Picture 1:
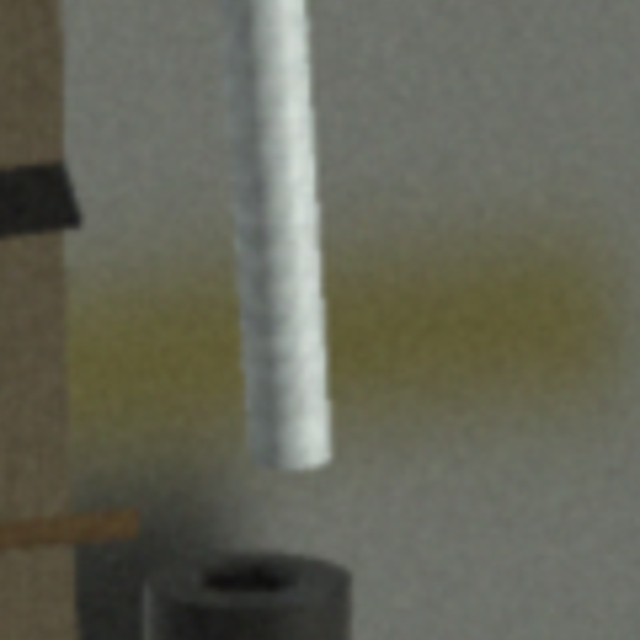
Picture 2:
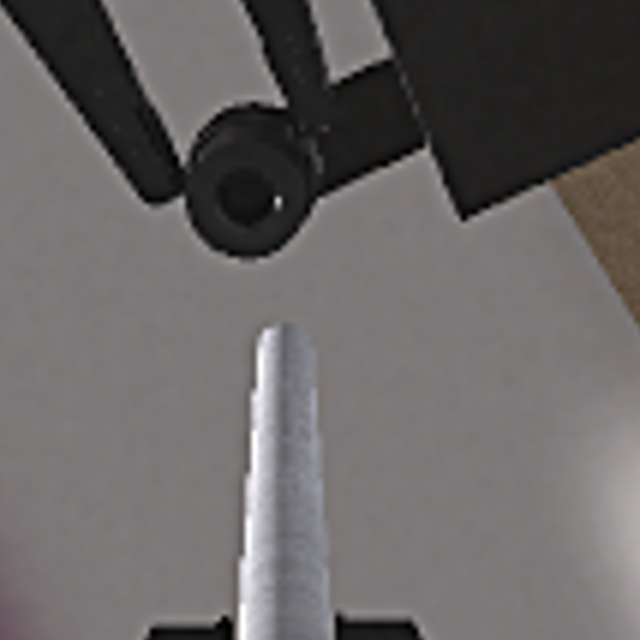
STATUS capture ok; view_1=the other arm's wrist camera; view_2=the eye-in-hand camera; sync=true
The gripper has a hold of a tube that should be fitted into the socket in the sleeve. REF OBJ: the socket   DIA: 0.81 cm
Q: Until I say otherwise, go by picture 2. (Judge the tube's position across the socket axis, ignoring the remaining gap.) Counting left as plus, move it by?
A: 9 mm

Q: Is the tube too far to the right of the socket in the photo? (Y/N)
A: Y

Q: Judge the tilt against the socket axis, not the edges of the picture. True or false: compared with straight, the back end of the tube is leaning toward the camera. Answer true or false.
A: true

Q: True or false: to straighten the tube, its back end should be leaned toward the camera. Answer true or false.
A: false

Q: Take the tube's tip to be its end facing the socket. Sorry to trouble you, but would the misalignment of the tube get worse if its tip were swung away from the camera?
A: Yes

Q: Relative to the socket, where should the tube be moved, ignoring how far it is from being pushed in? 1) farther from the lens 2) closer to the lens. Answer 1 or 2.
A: 2

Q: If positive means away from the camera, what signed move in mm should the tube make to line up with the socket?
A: -20 mm
